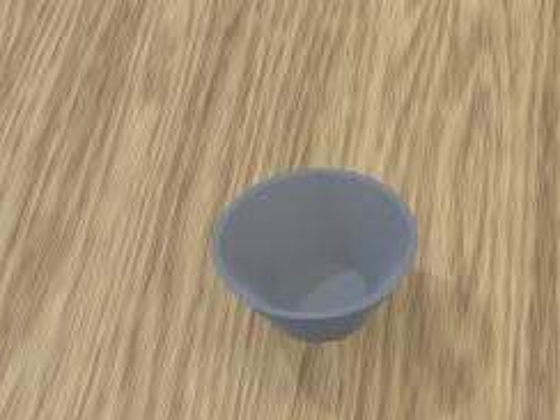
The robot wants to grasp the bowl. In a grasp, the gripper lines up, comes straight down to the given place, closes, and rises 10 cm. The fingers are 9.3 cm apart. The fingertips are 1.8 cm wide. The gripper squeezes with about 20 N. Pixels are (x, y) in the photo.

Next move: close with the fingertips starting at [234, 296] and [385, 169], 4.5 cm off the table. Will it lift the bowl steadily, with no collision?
No
